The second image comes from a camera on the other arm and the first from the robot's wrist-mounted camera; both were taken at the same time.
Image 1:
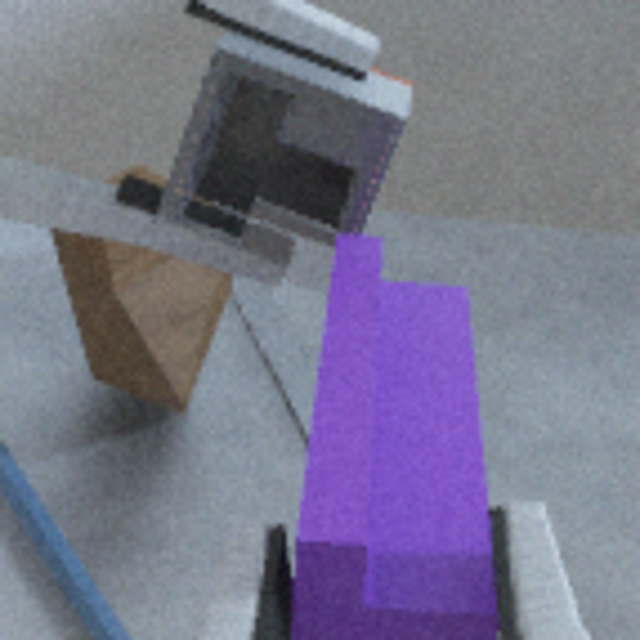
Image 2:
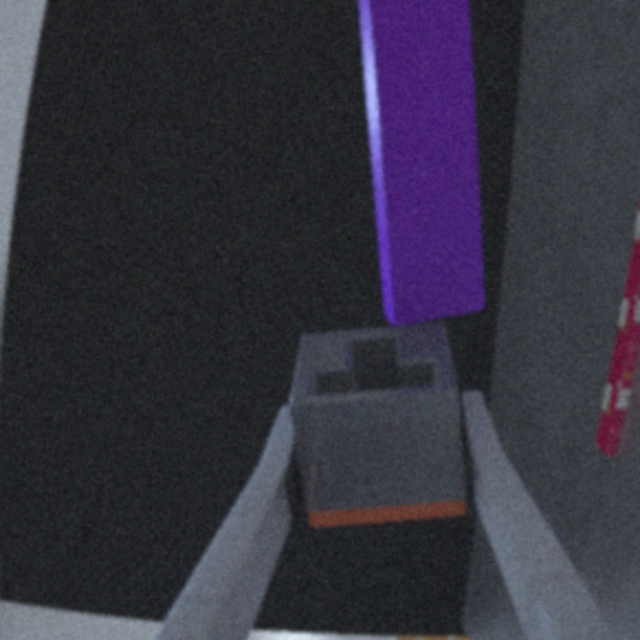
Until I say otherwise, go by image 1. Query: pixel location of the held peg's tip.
(399, 301)
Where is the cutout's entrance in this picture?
(276, 175)
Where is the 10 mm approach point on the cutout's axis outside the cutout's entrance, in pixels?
(270, 188)
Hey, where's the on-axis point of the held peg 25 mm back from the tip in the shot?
(398, 351)
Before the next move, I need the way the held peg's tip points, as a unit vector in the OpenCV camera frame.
[-0.06, -0.36, 0.93]
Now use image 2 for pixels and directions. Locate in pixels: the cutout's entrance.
(373, 360)
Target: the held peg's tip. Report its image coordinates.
(424, 302)
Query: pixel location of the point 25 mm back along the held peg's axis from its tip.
(418, 214)
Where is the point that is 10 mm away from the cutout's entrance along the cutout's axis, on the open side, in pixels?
(369, 322)
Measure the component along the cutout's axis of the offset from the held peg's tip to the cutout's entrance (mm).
1.1
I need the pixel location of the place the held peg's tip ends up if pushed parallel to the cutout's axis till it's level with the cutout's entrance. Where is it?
(424, 306)
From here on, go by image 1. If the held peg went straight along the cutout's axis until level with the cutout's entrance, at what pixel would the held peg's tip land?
(399, 299)
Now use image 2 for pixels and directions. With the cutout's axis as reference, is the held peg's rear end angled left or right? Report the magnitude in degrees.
0.8° right
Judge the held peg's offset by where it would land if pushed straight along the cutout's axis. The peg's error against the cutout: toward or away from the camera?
Away
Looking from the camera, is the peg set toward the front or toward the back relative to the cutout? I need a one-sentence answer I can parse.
It is set toward the back.
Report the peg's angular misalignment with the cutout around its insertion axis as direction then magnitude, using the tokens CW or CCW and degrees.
CCW 16.6
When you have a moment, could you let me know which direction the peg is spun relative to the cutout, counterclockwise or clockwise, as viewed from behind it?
Counterclockwise
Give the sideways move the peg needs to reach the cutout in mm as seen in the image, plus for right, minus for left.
-14.4 mm
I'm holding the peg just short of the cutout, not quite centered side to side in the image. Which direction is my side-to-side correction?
Leftward.
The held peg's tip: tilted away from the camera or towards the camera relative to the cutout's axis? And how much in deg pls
2.0° towards
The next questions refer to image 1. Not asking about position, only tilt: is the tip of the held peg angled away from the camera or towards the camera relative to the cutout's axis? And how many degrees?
1.0° towards
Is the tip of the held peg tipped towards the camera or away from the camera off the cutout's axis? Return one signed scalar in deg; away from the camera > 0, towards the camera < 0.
-1.0
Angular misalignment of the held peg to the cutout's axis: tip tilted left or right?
left
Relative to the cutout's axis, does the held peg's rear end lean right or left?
right
